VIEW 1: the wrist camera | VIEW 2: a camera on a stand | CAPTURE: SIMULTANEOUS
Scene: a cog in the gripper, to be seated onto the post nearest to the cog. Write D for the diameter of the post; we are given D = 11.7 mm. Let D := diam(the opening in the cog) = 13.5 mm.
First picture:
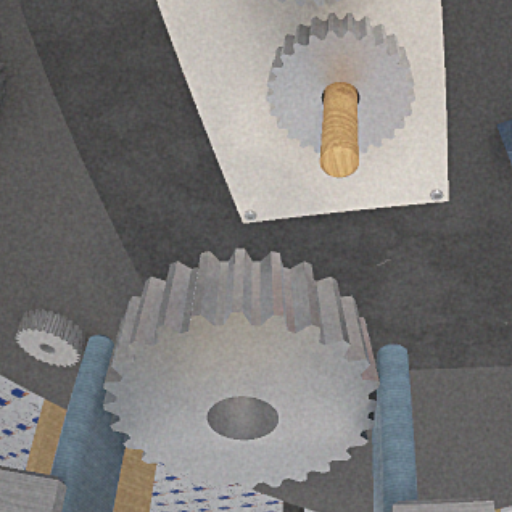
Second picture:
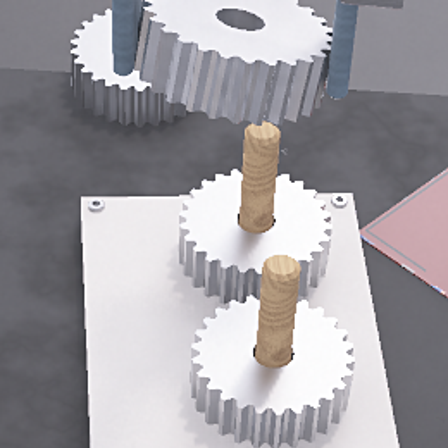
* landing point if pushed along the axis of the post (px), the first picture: [272, 159]
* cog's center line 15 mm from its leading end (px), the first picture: [242, 410]
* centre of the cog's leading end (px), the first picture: [243, 354]
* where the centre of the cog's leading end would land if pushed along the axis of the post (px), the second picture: [218, 253]
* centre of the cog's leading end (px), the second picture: [227, 78]
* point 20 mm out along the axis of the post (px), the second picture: [286, 215]
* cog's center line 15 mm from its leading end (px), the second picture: [238, 27]
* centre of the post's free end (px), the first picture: [339, 165]
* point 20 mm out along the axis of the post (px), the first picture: [338, 211]
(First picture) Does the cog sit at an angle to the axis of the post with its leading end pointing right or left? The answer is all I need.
left
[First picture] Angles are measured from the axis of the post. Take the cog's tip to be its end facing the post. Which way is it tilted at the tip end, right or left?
left
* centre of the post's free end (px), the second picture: [281, 264]
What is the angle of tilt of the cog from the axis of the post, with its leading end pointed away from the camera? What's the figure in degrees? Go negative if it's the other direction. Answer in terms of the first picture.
15
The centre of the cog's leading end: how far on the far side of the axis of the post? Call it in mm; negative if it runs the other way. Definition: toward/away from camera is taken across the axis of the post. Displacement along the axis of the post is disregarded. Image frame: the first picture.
-0.1
